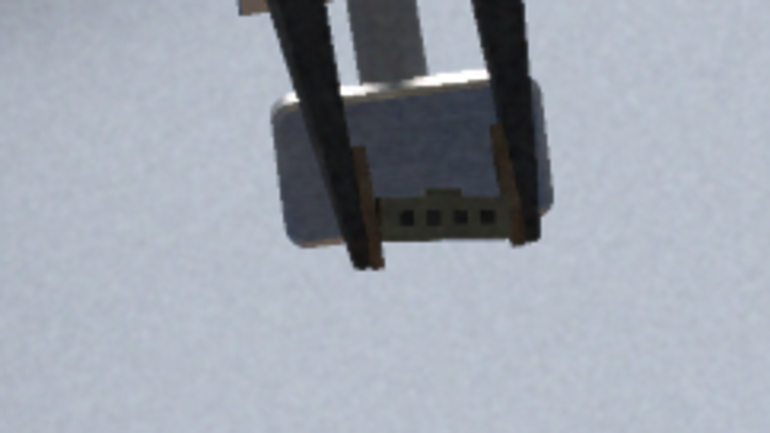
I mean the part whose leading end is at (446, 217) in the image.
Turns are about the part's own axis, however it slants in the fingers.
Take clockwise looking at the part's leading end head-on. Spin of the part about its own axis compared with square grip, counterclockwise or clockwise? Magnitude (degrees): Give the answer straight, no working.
8 deg clockwise
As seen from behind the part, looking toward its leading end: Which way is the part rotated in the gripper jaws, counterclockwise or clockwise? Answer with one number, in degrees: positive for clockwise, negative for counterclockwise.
-8
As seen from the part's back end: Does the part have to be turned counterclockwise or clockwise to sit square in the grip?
Clockwise
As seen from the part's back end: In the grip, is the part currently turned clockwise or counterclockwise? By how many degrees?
8 deg counterclockwise
